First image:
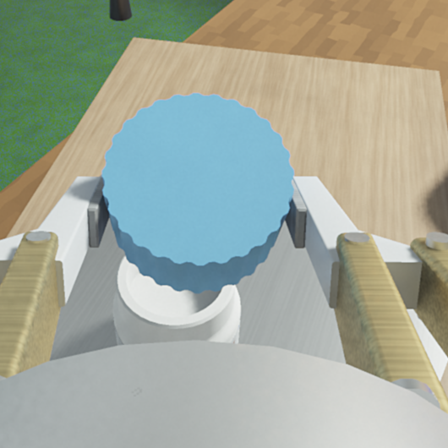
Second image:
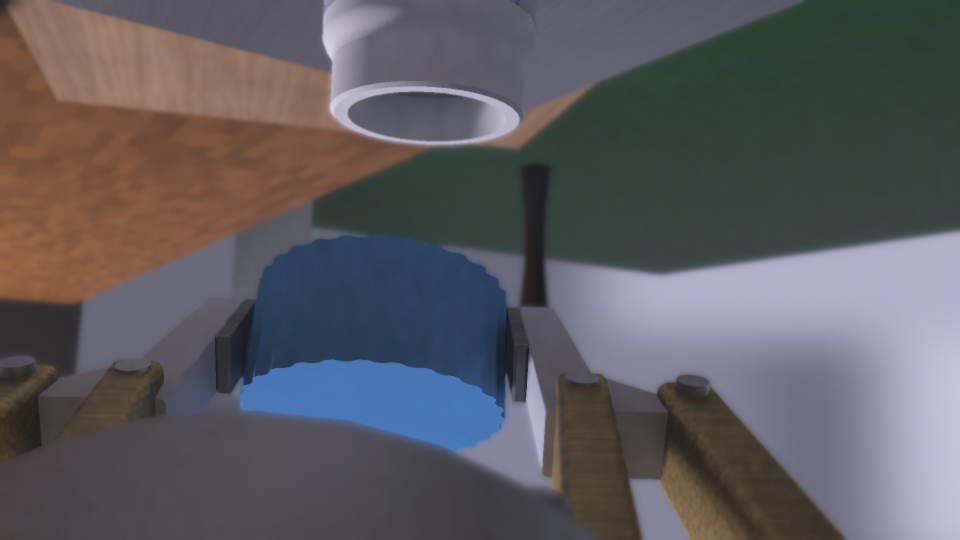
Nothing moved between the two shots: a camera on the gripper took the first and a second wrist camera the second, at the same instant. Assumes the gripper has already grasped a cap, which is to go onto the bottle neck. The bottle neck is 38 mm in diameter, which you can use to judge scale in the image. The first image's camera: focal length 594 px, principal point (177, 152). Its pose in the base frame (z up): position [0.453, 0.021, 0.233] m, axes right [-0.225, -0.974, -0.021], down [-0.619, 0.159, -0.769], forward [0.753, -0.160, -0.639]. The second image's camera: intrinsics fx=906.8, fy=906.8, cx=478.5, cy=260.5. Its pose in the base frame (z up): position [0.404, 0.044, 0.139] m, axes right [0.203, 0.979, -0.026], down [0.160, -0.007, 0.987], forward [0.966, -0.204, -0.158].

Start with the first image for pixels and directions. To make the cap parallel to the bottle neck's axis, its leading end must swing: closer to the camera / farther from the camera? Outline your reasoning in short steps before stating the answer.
Leading end at (195, 209)
20 mm back along its center line: (197, 176)
If it were straight, that would be at (195, 152)
The difference has a component of 19.9 px closer to the camera
At about 2.73 px/mm, that's 19.9 / 2.73 = 7.3 mm
Its tail end leans asin(7.3 / 20) = 21° that way, so its leading end points farther from the camera
Final answer: closer
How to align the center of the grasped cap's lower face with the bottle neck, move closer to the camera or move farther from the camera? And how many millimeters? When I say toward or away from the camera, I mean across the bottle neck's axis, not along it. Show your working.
The first image: leading end at (195, 209), bottle neck at (175, 275)
The second image: leading end at (384, 300), bottle neck at (427, 118)
Let g be the gap along the axis, d the offset away from the first image's camera, and s the offset to the right in the first image
s ≈ 6.1 mm
In the first image it looks 16.8 mm out along the axis: 0.62 g + 0.78 d - 0.02 s = 16.8
In the second image it looks 32.9 mm out along the axis: 0.95 g + 0.31 d + 0.02 s = 32.9
Solving: g = 37.0 mm, d = -7.7 mm
Final answer: 7.7 mm farther
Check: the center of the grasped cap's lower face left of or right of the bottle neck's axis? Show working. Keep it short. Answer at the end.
Leading end at (195, 209), bottle neck at (175, 275)
Gap along the axis ≈ 37.1 mm
Pushed straight on, it lands at (195, 295)
Its miss has a component of 19.8 px right
Scale that way ≈ 3.22 px/mm
Offset = 19.8 / 3.22 = 6.1 mm
Final answer: right
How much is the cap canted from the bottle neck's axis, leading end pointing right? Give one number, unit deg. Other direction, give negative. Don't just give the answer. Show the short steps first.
Leading end at (195, 209)
20 mm back along its center line: (197, 176)
If it were straight, that would be at (195, 152)
The difference has a component of 1.5 px right
At about 4.17 px/mm, that's 1.5 / 4.17 = 0.4 mm
Its tail end leans asin(0.4 / 20) = 1° that way, so its leading end points left
Final answer: -1
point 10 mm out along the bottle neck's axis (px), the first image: (174, 254)
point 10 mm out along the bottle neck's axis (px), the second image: (425, 167)
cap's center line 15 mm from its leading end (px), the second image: (376, 376)
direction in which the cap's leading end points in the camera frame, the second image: [0.04, -0.86, 0.51]
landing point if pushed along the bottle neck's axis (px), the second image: (392, 104)
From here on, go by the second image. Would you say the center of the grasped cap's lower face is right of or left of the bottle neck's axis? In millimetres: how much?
6.7 mm left
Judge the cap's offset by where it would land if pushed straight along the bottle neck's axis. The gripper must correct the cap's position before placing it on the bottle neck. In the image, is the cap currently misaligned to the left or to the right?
To the left
